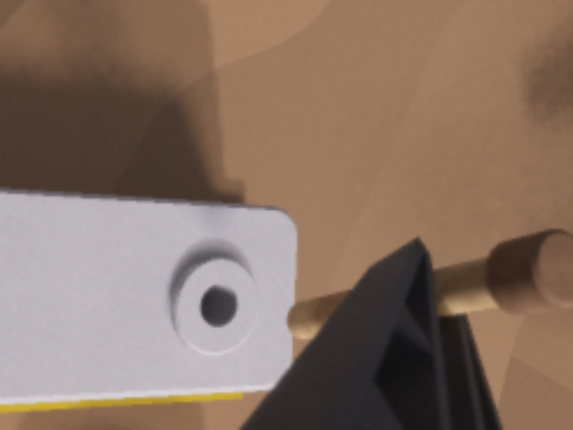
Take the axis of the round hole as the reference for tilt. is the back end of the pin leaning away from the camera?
no
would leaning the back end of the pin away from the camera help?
yes
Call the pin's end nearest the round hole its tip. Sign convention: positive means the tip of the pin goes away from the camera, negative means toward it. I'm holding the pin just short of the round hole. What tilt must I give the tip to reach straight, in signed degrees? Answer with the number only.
-3
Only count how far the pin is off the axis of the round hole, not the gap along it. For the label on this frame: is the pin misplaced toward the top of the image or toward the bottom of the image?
Bottom
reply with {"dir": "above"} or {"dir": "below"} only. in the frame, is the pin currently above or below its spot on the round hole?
{"dir": "below"}
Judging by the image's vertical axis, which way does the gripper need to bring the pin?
Up
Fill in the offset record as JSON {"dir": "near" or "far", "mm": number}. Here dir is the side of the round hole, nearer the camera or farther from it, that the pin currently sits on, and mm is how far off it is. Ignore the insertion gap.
{"dir": "far", "mm": 7}
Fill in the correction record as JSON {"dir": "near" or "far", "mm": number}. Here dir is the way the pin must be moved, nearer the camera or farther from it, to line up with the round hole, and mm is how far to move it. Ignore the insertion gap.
{"dir": "near", "mm": 7}
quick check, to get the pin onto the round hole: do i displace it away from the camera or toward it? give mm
toward the camera, 7 mm
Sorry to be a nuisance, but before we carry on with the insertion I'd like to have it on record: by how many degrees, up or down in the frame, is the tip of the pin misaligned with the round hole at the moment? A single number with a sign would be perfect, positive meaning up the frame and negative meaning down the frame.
-4°
